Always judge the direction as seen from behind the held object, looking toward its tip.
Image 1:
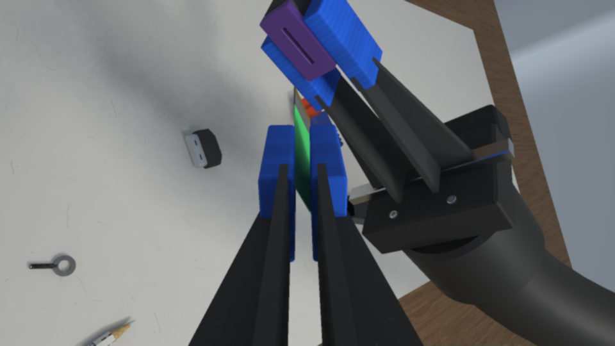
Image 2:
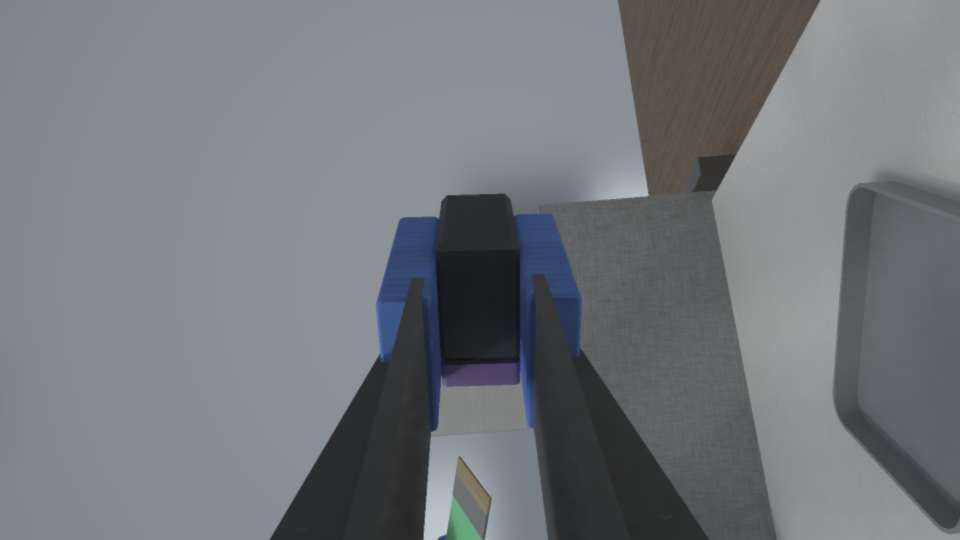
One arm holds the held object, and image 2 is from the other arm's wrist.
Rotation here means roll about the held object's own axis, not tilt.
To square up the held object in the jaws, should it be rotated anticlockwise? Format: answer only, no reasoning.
No

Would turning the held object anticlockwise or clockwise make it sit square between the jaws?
Clockwise
